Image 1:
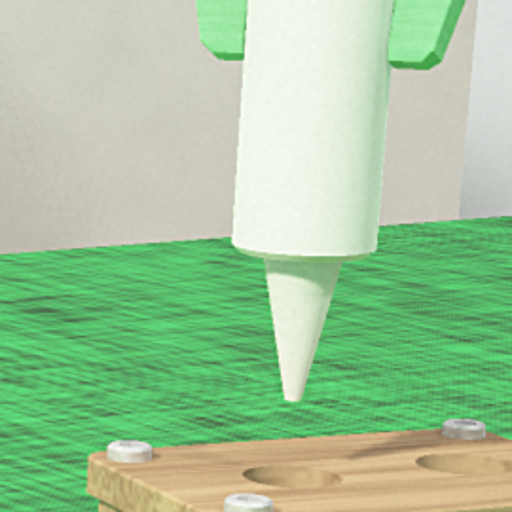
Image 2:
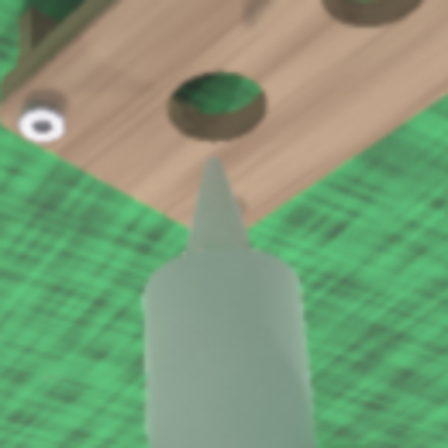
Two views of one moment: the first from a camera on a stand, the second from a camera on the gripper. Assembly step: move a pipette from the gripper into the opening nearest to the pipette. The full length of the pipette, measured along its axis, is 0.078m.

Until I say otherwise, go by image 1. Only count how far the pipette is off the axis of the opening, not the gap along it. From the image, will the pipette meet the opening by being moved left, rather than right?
No
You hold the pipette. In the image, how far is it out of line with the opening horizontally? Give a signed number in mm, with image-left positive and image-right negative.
+1 mm
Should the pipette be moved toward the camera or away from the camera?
toward the camera
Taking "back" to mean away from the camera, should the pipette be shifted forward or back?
forward
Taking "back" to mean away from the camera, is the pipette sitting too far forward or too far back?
too far back
